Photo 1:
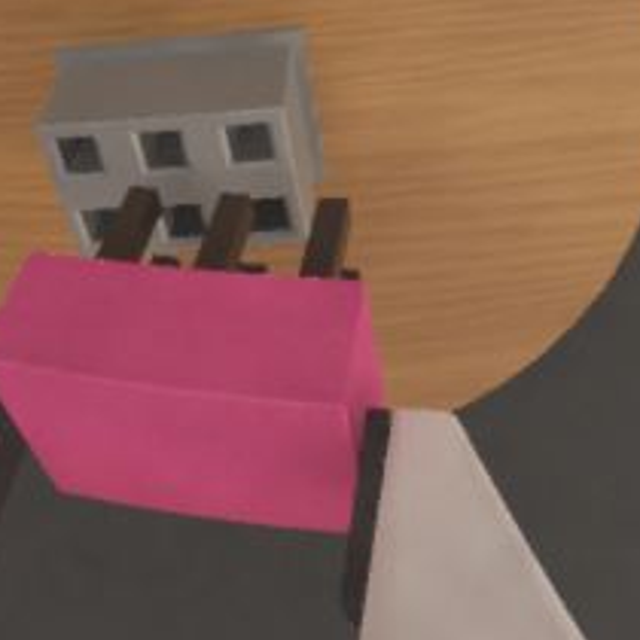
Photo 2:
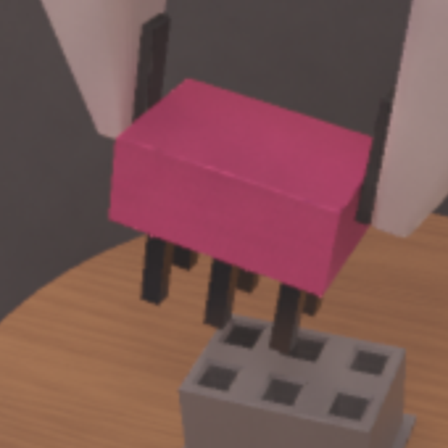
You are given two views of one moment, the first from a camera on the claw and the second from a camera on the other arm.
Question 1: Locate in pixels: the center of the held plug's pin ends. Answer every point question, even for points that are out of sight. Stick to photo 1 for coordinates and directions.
[246, 239]
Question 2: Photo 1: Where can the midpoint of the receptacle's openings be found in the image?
[172, 189]
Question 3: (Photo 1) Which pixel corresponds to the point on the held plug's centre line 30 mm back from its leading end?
[184, 438]
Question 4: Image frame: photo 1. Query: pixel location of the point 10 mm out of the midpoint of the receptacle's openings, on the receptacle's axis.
[160, 236]
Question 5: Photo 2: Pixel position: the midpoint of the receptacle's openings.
[294, 367]
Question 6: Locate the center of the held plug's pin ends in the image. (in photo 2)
[231, 303]
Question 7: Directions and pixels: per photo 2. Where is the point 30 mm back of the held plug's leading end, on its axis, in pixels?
[255, 153]
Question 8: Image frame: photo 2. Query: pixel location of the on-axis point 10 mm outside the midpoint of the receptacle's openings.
[292, 322]
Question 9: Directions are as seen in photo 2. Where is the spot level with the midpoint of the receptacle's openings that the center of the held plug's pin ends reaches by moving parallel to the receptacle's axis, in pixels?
[235, 352]
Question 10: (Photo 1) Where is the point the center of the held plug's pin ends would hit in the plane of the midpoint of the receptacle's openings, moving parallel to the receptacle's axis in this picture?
[253, 187]
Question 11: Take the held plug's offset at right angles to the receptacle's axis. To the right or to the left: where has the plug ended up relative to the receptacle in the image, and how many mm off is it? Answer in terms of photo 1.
To the right, 10.8 mm
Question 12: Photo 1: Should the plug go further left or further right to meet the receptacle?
left
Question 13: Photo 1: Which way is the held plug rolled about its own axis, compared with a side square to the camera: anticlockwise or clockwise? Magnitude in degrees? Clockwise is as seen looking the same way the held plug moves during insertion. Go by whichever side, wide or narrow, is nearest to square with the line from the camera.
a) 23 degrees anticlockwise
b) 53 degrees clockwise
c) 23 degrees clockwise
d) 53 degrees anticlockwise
a
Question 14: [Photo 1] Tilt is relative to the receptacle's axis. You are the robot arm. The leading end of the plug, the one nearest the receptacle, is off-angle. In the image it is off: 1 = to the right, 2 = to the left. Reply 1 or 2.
1
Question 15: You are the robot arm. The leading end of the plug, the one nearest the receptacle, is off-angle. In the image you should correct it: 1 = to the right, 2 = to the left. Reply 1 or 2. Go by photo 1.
2
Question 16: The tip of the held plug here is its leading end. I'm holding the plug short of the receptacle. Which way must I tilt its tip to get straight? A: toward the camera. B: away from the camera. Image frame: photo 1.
B
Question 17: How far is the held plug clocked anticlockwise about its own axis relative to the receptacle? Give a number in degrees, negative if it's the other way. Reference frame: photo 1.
-2
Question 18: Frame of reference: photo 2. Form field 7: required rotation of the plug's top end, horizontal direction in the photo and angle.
Left, 11°
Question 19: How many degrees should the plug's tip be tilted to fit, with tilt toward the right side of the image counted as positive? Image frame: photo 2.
11°
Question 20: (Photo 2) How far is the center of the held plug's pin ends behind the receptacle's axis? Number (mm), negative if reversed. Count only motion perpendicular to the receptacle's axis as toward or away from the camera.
4.9
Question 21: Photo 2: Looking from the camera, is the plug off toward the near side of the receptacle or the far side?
Far side
